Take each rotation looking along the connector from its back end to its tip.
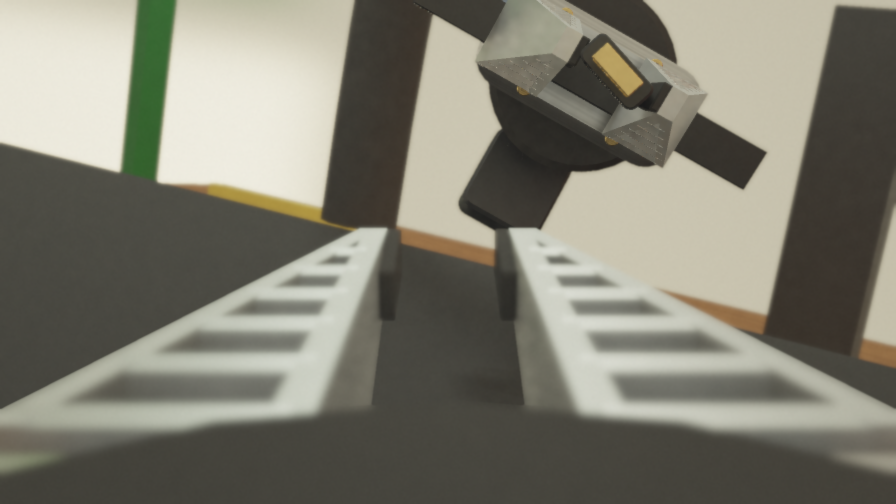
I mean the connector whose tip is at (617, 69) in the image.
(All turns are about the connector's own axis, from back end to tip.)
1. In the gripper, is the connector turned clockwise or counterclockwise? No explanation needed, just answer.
counterclockwise
